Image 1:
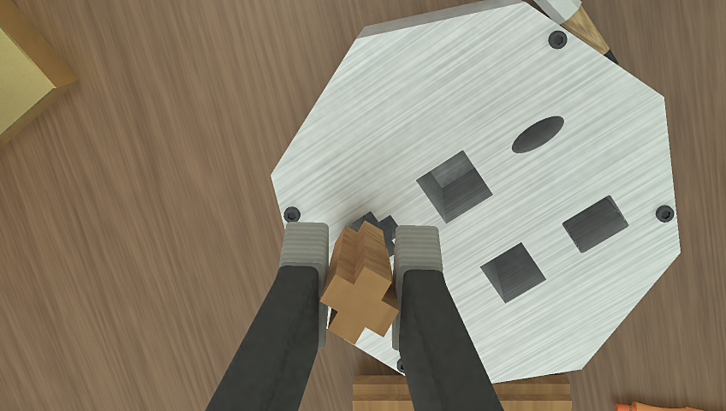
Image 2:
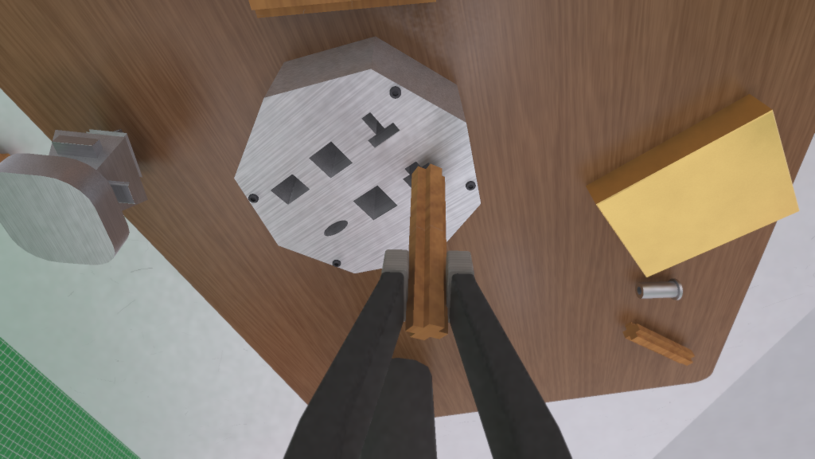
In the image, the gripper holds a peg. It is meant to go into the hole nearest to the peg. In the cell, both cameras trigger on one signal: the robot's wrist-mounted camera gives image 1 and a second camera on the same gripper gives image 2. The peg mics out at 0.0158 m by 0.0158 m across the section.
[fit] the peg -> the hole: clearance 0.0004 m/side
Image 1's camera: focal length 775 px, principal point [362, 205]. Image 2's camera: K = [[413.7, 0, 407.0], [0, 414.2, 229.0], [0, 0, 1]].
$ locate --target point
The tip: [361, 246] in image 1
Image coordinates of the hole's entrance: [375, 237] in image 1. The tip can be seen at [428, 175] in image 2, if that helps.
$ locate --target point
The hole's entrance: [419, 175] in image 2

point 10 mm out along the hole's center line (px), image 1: [374, 248]
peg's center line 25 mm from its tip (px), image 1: [361, 259]
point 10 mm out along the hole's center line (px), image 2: [420, 186]
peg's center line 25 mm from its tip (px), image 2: [428, 213]
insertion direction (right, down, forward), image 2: [-0.01, -0.67, 0.74]
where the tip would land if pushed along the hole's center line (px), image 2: [428, 172]
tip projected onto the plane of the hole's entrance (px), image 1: [362, 243]
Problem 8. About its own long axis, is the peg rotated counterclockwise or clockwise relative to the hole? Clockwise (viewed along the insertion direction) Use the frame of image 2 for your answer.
counterclockwise
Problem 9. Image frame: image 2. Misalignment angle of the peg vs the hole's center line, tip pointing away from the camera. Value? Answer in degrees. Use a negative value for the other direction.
-12
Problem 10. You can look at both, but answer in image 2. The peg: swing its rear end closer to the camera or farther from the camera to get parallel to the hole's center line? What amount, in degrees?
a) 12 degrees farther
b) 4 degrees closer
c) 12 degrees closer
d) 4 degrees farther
c
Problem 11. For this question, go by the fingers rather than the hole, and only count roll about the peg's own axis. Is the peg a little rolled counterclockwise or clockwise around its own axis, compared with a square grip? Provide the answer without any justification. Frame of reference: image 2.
clockwise
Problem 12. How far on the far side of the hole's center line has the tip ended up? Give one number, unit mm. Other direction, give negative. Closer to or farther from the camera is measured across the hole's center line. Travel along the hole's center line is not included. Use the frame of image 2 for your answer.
-1.9
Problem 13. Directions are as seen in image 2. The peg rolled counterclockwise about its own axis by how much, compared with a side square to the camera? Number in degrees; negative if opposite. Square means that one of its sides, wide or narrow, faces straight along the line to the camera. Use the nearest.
-29
